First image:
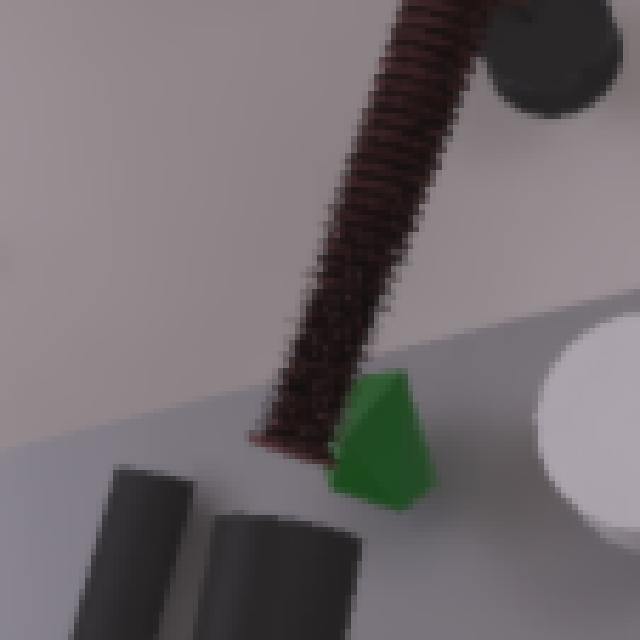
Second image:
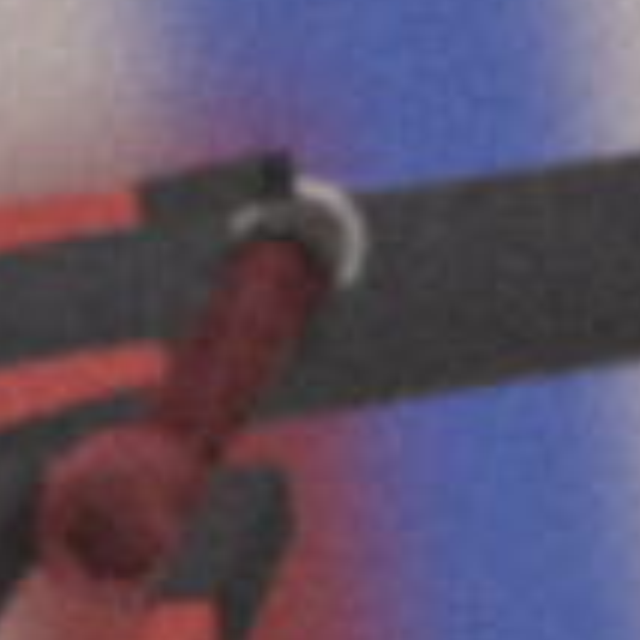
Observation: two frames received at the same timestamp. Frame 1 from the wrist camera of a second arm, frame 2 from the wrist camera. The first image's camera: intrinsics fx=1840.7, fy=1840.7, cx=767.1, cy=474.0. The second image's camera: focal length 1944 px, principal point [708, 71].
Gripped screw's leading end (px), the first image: [291, 455]
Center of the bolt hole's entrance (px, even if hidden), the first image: [289, 531]
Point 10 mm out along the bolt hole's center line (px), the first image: [306, 437]
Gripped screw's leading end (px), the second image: [273, 280]
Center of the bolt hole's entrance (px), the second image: [274, 284]
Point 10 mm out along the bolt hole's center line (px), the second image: [267, 295]
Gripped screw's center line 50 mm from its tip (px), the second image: [146, 488]
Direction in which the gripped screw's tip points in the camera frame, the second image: [0.02, -0.28, 0.96]
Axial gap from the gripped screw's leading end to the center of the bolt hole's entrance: 8.2 mm
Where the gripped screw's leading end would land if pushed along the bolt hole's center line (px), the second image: [279, 271]
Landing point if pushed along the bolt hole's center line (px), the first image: [278, 532]
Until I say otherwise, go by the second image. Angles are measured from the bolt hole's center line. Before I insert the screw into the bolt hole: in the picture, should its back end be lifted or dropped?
Lifted
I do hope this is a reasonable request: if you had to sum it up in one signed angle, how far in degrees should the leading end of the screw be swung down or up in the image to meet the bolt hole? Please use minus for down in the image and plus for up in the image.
-15°
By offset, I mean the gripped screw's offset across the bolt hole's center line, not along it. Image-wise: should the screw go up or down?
Down
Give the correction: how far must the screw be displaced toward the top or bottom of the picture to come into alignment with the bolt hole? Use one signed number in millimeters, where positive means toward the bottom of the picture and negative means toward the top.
+1.6 mm
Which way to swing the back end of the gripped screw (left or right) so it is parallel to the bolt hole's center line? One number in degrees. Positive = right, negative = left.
+9
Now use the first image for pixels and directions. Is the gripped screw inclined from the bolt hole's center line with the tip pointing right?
No
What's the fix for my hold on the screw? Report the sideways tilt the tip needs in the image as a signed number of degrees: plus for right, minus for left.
9°
